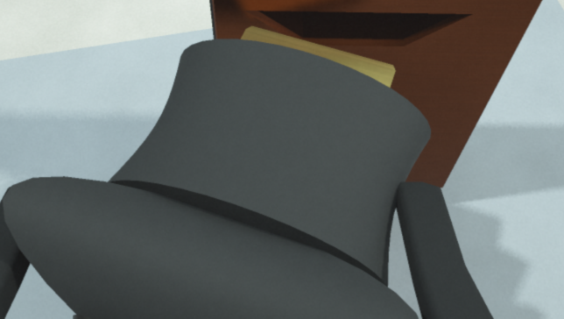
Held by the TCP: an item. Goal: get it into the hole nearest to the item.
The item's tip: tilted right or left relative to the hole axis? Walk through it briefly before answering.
Tip at (320, 52)
50 mm back along its center line: (218, 291)
If it were straight, that would be at (331, 312)
The difference has a component of 111.1 px left
At about 6.56 px/mm, that's 111.1 / 6.56 = 16.9 mm
Its back end leans asin(16.9 / 50) = 20° that way, so its tip points right
Final answer: right

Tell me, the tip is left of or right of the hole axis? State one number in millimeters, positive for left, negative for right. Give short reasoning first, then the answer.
Tip at (320, 52), hole at (355, 29)
Gap along the axis ≈ 5.9 mm
Pushed straight in, it lands at (319, 29)
Its miss has a component of 36.0 px left
Scale that way ≈ 5.02 px/mm
Offset = 36.0 / 5.02 = 7.2 mm
Final answer: 7.2

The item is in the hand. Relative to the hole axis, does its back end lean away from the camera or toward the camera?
toward

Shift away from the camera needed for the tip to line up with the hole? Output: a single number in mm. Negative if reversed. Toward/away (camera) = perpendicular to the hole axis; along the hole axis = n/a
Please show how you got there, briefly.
Tip at (320, 52), hole at (355, 29)
Gap along the axis ≈ 5.9 mm
Pushed straight in, it lands at (319, 29)
Its miss has a component of 3.0 px toward the camera
Scale that way ≈ 3.31 px/mm
Offset = 3.0 / 3.31 = 0.9 mm
Final answer: 0.9

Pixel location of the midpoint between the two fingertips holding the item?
(225, 190)

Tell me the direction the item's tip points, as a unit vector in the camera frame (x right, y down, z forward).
[0.34, -0.78, 0.52]

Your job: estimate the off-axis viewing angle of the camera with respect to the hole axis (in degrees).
49

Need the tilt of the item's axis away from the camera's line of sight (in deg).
52

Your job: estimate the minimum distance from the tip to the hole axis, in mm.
7.2
